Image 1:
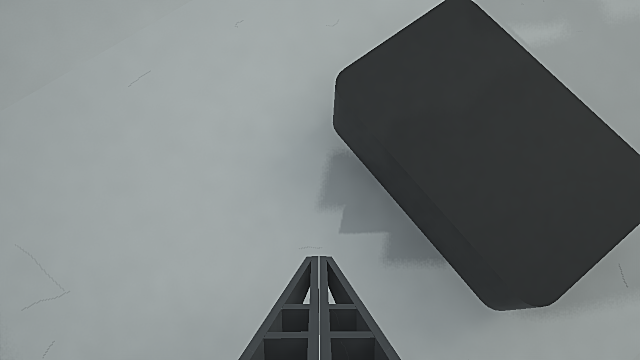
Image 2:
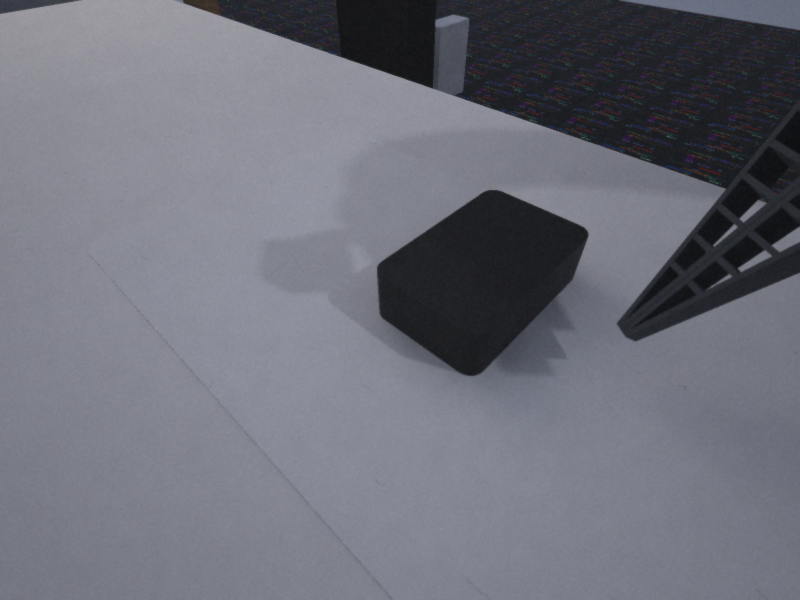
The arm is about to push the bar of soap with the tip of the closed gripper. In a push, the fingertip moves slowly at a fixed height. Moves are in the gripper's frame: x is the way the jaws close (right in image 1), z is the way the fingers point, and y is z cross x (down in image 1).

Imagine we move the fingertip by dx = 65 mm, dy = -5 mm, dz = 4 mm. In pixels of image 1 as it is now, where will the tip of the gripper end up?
(544, 244)

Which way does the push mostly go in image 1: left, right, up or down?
right

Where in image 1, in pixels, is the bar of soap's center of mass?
(478, 149)

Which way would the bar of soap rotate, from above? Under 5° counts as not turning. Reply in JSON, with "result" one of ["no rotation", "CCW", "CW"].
{"result": "CCW"}

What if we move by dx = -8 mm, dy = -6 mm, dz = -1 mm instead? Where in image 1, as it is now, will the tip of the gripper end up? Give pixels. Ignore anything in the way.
(288, 250)

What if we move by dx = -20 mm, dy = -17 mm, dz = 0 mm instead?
(246, 209)
